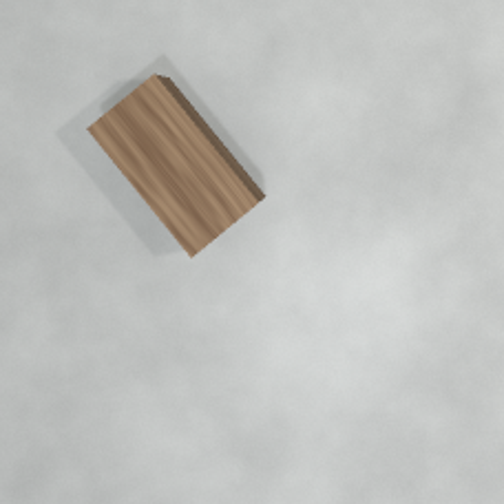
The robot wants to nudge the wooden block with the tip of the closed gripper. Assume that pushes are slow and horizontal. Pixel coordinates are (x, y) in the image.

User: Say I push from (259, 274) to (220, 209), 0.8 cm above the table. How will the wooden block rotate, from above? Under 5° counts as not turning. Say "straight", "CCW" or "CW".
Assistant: straight
